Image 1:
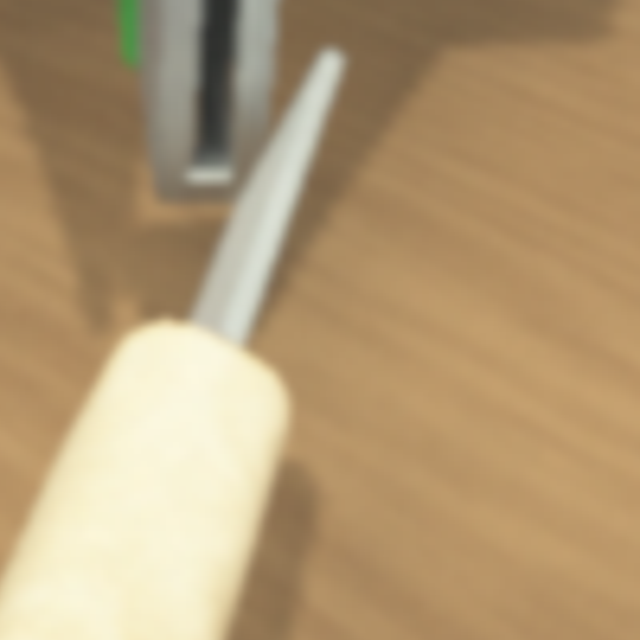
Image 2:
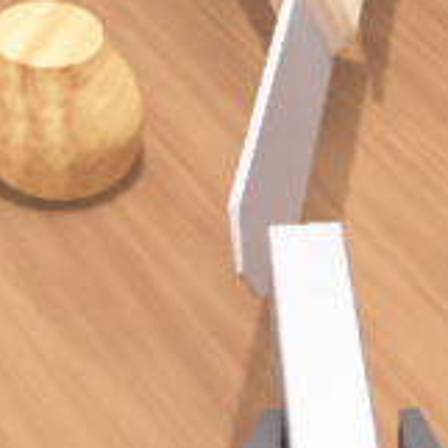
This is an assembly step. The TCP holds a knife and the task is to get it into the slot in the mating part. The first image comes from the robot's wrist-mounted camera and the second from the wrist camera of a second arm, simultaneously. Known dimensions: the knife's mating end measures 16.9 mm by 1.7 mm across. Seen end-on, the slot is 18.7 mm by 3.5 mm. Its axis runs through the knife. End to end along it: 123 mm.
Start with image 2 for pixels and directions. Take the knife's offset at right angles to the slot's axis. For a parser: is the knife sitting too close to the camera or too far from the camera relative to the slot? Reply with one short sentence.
It is too far from the camera.
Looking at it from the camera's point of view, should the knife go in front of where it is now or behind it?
front
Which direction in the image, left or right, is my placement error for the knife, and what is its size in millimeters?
Left, 8 mm
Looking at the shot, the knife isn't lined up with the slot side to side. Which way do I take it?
Right
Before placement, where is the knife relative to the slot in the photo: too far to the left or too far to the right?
It's too far to the left.
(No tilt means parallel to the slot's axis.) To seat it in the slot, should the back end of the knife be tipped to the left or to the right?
left
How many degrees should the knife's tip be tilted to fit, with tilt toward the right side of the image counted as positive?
14°
